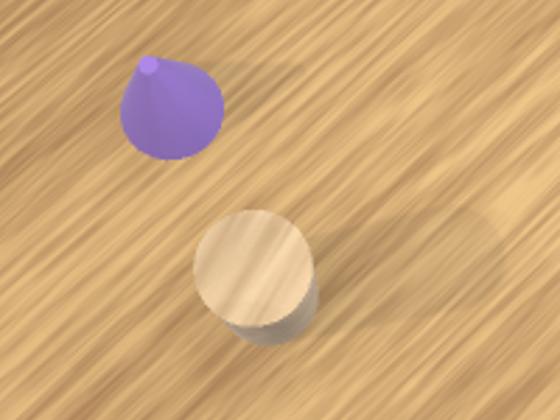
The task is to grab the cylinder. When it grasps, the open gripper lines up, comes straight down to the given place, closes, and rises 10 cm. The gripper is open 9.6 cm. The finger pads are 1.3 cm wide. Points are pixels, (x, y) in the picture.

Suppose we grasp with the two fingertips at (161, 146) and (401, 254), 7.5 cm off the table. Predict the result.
The fingers miss it, and close on air.
